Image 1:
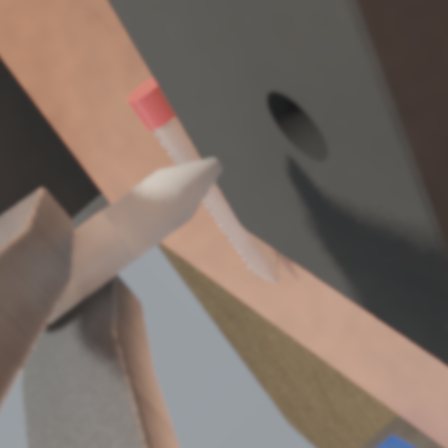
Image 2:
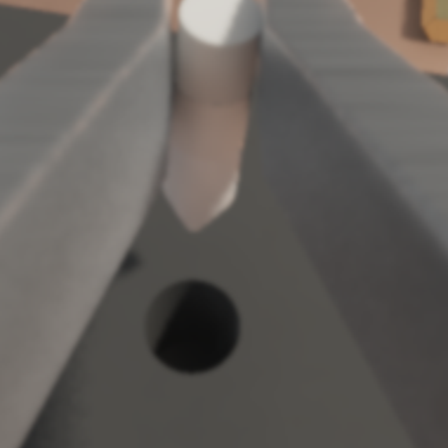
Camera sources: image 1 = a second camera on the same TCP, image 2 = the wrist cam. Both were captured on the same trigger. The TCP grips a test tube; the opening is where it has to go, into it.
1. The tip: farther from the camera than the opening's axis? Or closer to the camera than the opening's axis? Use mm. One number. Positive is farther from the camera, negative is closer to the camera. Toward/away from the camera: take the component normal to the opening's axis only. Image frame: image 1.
+7.5
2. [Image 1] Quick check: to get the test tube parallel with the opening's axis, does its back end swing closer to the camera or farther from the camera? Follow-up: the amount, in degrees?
closer, 1 degree
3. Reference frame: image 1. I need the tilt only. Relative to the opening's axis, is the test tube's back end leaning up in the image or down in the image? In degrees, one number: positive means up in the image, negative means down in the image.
+4
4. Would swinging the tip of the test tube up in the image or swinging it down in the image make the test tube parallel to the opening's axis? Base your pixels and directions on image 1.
up
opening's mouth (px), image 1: (296, 126)
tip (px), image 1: (217, 163)
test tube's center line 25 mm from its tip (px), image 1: (84, 261)
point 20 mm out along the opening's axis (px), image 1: (190, 218)
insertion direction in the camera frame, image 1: [0.76, -0.65, 0.02]
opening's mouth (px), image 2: (192, 325)
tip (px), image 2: (193, 223)
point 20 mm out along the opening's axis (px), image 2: (194, 239)
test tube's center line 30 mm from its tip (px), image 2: (215, 62)
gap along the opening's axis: 10.1 mm
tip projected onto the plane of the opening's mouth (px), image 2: (192, 265)
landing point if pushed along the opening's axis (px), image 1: (268, 120)
